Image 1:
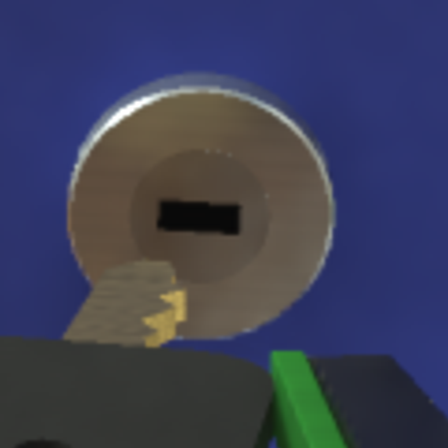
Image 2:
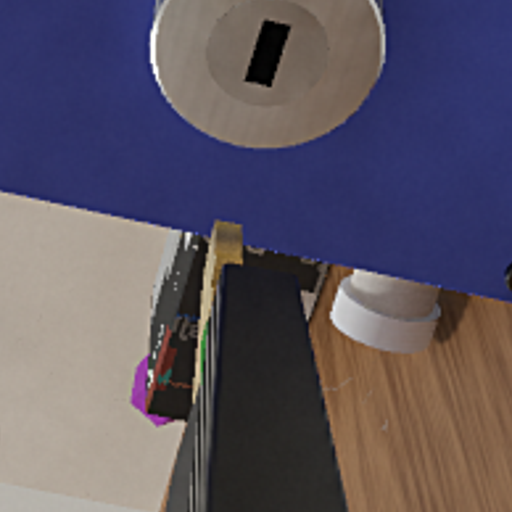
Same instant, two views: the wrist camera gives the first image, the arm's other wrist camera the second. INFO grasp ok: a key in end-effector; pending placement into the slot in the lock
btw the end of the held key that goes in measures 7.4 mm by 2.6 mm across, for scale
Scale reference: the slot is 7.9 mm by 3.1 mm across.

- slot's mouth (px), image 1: (199, 217)
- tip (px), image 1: (156, 275)
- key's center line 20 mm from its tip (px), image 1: (111, 355)
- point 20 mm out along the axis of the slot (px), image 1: (195, 283)
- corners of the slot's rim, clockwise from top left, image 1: (158, 199), (241, 204), (239, 235), (157, 229)
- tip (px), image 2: (226, 230)
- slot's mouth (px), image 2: (267, 53)
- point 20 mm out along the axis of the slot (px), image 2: (265, 163)
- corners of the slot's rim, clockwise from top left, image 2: (263, 18), (291, 25), (270, 87), (244, 80)
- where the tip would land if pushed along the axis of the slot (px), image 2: (233, 73)
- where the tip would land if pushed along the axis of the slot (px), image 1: (166, 185)
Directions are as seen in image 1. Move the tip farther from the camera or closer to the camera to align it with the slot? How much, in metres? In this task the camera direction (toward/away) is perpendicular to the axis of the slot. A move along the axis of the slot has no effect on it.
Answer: 0.003 m farther
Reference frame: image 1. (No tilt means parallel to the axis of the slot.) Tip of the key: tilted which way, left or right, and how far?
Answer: 8° to the right
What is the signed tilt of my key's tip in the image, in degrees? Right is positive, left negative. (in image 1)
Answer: 8°
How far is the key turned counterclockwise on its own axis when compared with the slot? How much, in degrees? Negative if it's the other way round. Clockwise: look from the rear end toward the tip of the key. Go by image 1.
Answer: 3
